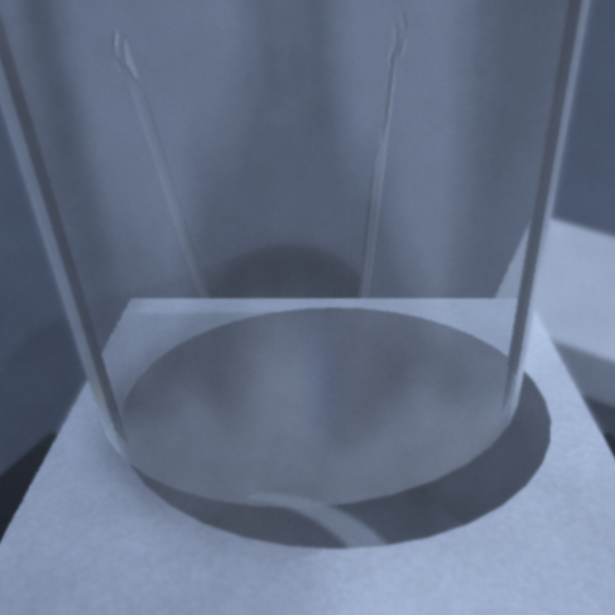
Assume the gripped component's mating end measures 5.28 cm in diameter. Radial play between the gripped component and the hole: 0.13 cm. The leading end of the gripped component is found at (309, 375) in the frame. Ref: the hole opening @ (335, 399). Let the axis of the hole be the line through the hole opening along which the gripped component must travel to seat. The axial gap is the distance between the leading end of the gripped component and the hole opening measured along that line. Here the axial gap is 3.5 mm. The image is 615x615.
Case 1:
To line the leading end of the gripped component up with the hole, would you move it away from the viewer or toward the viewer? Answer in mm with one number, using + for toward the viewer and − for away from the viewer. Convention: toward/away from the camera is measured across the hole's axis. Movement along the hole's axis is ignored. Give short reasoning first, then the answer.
Tip at (309, 375), hole at (335, 399)
Gap along the axis ≈ 3.5 mm
Pushed straight in, it lands at (310, 398)
Its miss has a component of 0.7 px away from the viewer
Scale that way ≈ 4.1 px/mm
Offset = 0.7 / 4.1 = 0.2 mm
Answer: 0.2

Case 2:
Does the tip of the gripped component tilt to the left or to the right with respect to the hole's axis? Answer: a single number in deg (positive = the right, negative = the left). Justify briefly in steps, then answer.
Tip at (309, 375)
30 mm back along its center line: (294, 133)
If it were straight, that would be at (305, 135)
The difference has a component of 11.4 px to the left
At about 9.31 px/mm, that's 11.4 / 9.31 = 1.2 mm
Its rear end leans asin(1.2 / 30) = 2° that way, so its tip points to the right
Answer: 2

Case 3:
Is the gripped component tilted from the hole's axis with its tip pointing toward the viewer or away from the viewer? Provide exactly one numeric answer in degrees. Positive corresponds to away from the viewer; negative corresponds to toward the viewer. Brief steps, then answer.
Tip at (309, 375)
30 mm back along its center line: (294, 133)
If it were straight, that would be at (305, 135)
The difference has a component of 2.0 px away from the viewer
At about 2.22 px/mm, that's 2.0 / 2.22 = 0.9 mm
Its rear end leans asin(0.9 / 30) = 2° that way, so its tip points toward the viewer
Answer: -2

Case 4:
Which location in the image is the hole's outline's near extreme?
(340, 548)

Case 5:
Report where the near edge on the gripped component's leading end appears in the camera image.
(306, 506)

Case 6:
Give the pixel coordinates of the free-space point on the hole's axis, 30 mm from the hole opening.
(336, 168)

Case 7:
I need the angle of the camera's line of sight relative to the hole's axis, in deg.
57°

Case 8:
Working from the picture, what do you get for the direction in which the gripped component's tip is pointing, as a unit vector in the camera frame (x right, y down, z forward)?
[0.04, 0.85, 0.52]

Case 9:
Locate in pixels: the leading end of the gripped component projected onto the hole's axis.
(335, 376)
